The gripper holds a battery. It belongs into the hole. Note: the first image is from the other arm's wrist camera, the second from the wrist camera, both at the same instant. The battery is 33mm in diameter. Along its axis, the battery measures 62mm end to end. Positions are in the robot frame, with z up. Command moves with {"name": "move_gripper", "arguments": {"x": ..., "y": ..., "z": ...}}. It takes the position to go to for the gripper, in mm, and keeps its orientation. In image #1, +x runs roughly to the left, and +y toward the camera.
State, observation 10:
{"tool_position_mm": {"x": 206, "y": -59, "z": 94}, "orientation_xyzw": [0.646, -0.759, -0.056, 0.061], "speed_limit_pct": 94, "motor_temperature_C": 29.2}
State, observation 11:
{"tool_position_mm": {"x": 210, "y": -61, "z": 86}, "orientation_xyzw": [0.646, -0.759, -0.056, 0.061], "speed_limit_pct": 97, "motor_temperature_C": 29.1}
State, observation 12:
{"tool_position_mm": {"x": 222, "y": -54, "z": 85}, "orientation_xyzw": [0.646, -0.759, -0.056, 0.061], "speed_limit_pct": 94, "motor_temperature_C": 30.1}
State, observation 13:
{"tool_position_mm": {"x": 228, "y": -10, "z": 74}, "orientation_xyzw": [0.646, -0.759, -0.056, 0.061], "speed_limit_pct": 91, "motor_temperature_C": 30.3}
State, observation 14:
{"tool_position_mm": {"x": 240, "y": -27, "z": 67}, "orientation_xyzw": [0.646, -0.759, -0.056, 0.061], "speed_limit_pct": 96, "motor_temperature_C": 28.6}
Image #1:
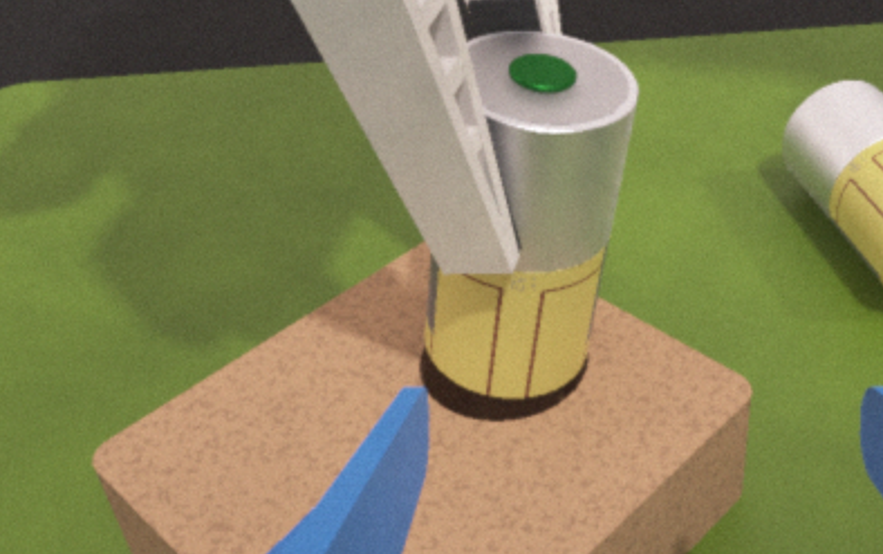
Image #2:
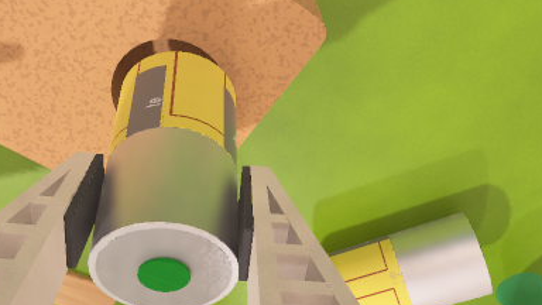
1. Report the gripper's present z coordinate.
67

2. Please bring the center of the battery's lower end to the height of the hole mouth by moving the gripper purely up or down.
{"name": "move_gripper", "arguments": {"x": 240, "y": -27, "z": 64}}

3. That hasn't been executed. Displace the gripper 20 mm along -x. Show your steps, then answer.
Now at {"x": 240, "y": -27, "z": 67}
Move by {"x": -20, "y": 0, "z": 0}
x: 240 - 20 = 220
y: -27 + 0 = -27
z: 67 + 0 = 67
=> {"name": "move_gripper", "arguments": {"x": 220, "y": -27, "z": 67}}

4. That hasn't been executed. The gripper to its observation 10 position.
{"name": "move_gripper", "arguments": {"x": 206, "y": -59, "z": 94}}
